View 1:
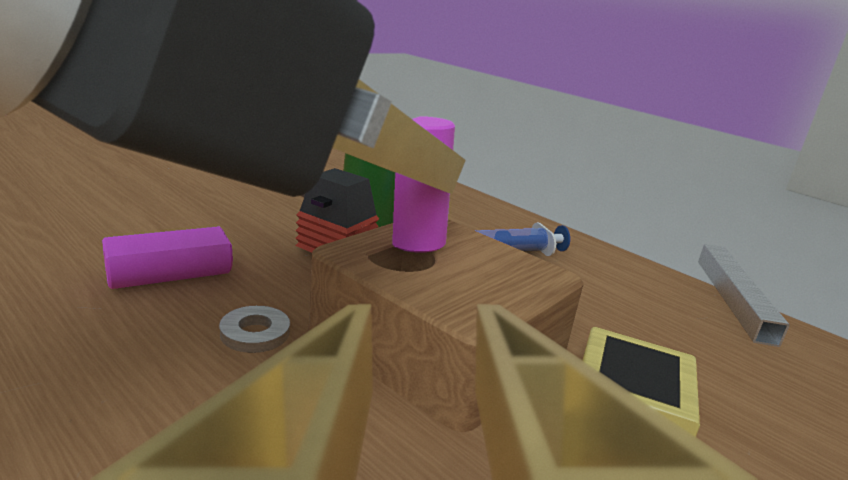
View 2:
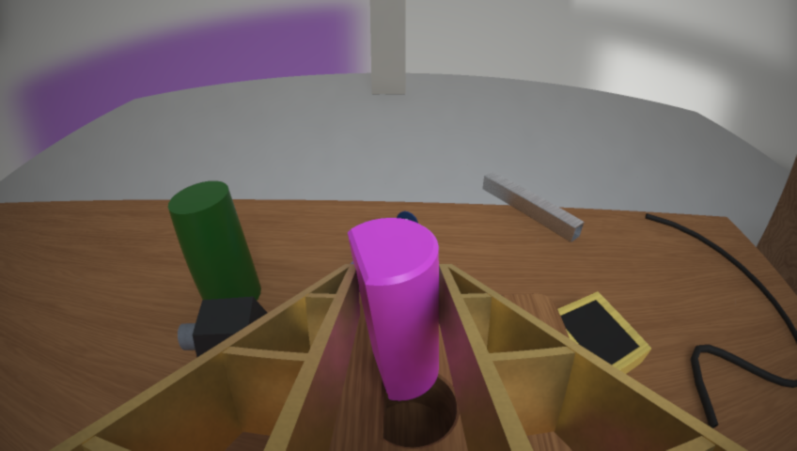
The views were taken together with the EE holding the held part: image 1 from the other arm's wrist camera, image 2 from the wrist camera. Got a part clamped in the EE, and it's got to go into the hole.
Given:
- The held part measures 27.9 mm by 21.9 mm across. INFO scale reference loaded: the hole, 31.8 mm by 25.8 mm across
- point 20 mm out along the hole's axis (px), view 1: [406, 215]
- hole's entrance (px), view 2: [412, 405]

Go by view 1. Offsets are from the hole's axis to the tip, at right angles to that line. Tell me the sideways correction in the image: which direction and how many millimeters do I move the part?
Left, 6.6 mm

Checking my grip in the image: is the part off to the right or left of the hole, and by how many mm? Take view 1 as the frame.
Right, 6.6 mm

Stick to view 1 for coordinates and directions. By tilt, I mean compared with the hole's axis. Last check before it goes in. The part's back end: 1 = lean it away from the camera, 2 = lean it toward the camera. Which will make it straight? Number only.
2

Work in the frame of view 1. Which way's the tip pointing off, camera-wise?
Toward the camera.
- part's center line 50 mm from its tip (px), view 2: [387, 270]
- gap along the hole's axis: 0.9 mm

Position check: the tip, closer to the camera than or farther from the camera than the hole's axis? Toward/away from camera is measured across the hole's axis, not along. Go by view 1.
farther
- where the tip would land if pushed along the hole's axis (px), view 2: [401, 371]
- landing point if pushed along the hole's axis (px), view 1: [417, 244]

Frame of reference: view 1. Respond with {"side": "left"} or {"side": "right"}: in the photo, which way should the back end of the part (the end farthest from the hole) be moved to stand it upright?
{"side": "right"}
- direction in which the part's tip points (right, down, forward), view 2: [0.08, 0.83, 0.56]

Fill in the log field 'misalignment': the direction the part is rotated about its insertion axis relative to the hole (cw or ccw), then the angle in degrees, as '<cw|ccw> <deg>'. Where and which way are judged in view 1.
ccw 17

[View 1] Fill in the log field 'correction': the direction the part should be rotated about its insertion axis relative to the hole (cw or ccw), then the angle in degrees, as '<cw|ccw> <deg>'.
cw 17
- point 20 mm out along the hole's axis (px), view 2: [414, 377]
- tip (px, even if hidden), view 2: [401, 369]
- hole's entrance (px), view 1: [401, 254]
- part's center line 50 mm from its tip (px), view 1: [423, 140]
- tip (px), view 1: [417, 242]
